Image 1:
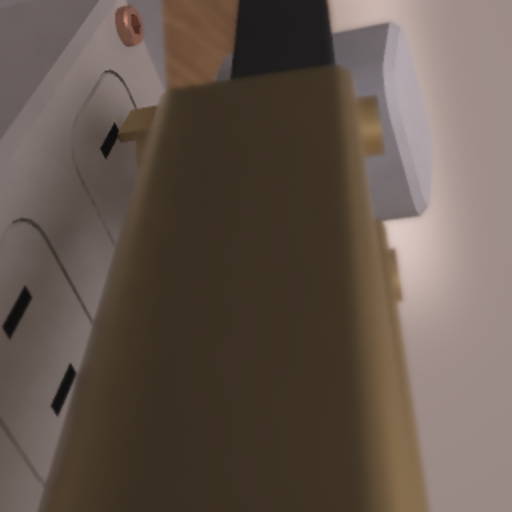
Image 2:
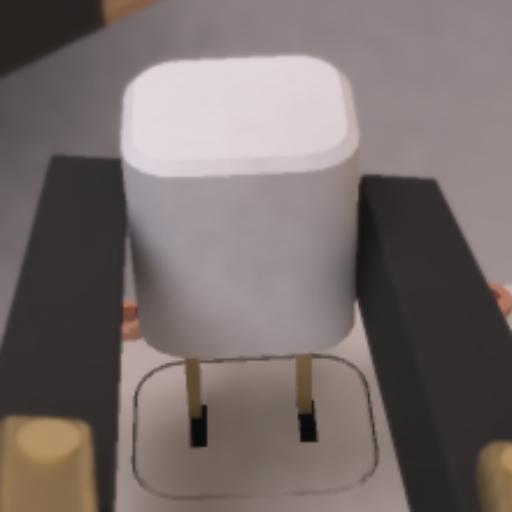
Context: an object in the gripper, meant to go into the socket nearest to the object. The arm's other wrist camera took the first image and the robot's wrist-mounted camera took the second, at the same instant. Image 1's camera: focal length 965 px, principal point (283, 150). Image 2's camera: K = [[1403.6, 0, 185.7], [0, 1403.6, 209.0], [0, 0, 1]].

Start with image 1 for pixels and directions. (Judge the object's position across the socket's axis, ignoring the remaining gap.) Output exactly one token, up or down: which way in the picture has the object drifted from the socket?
up

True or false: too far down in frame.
False

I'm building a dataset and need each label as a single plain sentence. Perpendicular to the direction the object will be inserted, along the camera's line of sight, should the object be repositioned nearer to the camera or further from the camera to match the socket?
It should be repositioned nearer to the camera.

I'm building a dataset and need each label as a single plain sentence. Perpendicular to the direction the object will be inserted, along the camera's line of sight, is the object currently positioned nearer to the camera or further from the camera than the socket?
It is positioned further from the camera.
